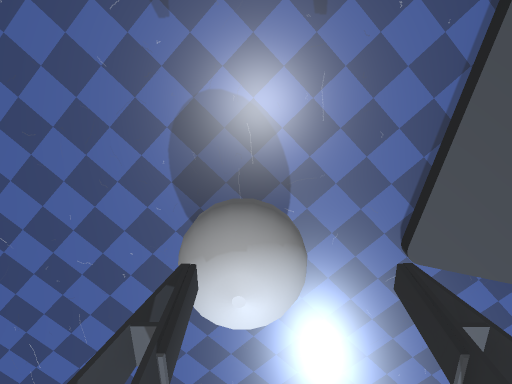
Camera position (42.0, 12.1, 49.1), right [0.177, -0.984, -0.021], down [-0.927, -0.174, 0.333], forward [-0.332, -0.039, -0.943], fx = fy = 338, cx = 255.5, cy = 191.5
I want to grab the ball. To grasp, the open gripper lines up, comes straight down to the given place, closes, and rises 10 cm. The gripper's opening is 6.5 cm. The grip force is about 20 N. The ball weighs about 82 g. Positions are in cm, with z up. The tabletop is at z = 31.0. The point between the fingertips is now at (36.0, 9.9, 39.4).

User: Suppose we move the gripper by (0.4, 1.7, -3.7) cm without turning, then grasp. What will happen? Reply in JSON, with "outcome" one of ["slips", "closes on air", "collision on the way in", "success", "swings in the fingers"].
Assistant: {"outcome": "closes on air"}

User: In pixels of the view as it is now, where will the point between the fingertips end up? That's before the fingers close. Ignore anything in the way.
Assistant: (250, 212)

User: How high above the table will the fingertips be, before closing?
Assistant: 4.8 cm

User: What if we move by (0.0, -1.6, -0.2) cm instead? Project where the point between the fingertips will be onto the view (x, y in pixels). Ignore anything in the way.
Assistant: (341, 280)

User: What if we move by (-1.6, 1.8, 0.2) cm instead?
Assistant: (233, 312)
